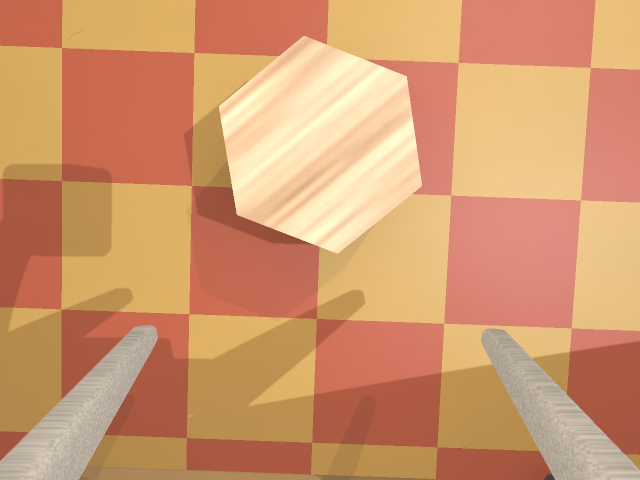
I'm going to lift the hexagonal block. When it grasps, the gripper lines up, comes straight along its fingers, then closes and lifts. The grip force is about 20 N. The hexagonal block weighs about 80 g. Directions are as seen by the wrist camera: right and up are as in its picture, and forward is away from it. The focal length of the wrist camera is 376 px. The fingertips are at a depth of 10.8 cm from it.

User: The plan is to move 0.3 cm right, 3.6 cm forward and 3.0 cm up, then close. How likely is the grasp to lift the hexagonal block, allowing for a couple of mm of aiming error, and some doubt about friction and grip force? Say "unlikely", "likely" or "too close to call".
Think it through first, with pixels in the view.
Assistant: Open fingertips: [205, 232] and [448, 234]
Their height above the table: 1.9 cm
Way in: clear.
The fingers overlap it by 2.4 cm from their tips.
They meet a corner or a slope.
That's too steep for friction to hold.
Answer: unlikely

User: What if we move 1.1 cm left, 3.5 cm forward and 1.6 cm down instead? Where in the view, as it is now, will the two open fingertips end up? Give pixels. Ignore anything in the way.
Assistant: [168, 353] and [414, 355]

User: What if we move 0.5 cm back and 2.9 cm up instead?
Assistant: [149, 230] and [489, 233]

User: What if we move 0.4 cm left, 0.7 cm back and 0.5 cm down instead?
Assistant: [131, 357] and [476, 360]

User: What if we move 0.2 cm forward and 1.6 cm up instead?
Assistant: [159, 276] and [478, 279]

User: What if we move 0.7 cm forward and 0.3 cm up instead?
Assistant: [166, 317] and [472, 320]

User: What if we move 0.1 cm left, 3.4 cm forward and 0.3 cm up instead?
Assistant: [191, 302] and [439, 304]

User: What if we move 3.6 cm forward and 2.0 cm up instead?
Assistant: [198, 258] and [441, 260]
